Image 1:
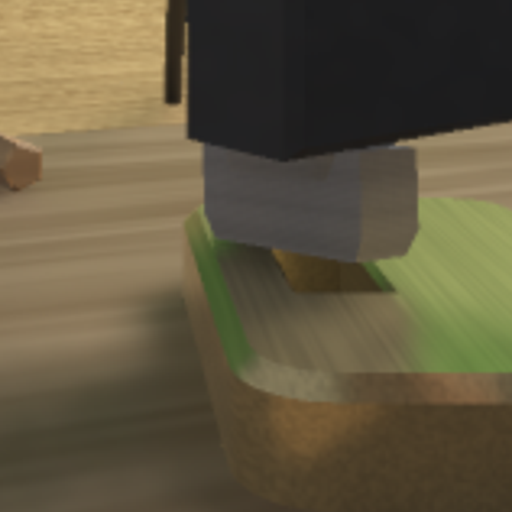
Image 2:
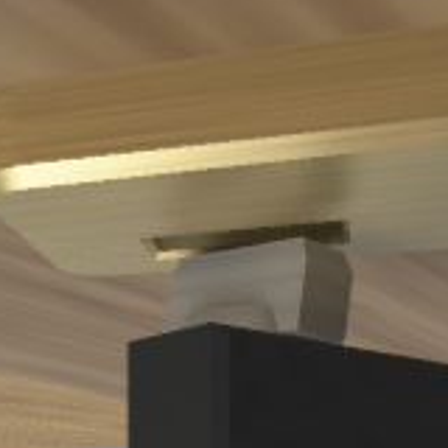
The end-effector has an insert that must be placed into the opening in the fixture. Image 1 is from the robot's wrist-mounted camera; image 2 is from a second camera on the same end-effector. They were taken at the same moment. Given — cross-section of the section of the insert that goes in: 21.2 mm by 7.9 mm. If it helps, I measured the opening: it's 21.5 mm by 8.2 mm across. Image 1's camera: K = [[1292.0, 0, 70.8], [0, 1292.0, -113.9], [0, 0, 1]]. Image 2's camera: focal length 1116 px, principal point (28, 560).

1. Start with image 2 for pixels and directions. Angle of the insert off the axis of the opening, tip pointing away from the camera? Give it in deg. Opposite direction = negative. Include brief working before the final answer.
Tip at (259, 255)
10 mm back along its center line: (249, 341)
If it were straight, that would be at (259, 341)
The difference has a component of 0.2 px further from the camera
At about 1.65 px/mm, that's 0.2 / 1.65 = 0.1 mm
Its back end leans asin(0.1 / 10) = 1° that way, so its tip points nearer to the camera
Answer: -1
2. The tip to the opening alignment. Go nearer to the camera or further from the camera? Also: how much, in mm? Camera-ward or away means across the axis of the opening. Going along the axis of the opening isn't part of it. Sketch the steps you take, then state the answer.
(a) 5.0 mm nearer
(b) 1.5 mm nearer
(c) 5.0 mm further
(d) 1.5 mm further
Image 2: tip at (259, 255), opening at (245, 241)
Image 1: tip at (306, 246), opening at (320, 256)
Let g be the gap along the axis, d the offset away from image 2's camera, and s the offset to the right in image 2
s ≈ 1.6 mm
In image 2 it looks 1.7 mm out along the axis: 0.96 g + 0.27 d = 1.7
In image 1 it looks -1.4 mm across the axis (right is positive): -1.0 d + 0.07 s = -1.4
Solving: g = 1.3 mm, d = 1.5 mm
Answer: b
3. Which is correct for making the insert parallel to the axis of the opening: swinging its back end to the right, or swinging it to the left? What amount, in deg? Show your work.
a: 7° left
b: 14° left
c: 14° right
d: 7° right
Tip at (259, 255)
10 mm back along its center line: (249, 341)
If it were straight, that would be at (259, 341)
The difference has a component of 10.6 px to the left
At about 8.8 px/mm, that's 10.6 / 8.8 = 1.2 mm
Its back end leans asin(1.2 / 10) = 7° that way, so its tip points to the right
Answer: d
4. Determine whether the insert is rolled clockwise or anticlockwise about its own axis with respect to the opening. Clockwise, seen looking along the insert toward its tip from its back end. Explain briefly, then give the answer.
Across its tip, its midline runs from (202, 264) to (323, 244)
Matched to the opening, that would run from (179, 252) to (342, 258)
So it's rolled about 36° anticlockwise
Answer: Anticlockwise
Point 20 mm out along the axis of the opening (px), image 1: (320, 54)
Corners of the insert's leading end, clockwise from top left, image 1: (215, 238), (264, 232), (406, 256), (355, 263)
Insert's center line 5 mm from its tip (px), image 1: (305, 194)
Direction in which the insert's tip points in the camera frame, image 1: [0.00, 0.99, -0.12]
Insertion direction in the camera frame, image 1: [0.00, 1.00, 0.00]
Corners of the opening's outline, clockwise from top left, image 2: (145, 239), (341, 222), (344, 242), (159, 258)
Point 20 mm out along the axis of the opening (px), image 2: (245, 415)
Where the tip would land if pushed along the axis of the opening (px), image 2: (259, 243)
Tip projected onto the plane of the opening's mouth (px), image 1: (306, 260)
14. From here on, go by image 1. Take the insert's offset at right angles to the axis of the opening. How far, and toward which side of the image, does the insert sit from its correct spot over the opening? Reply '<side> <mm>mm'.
left 1.4mm
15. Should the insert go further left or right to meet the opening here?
right
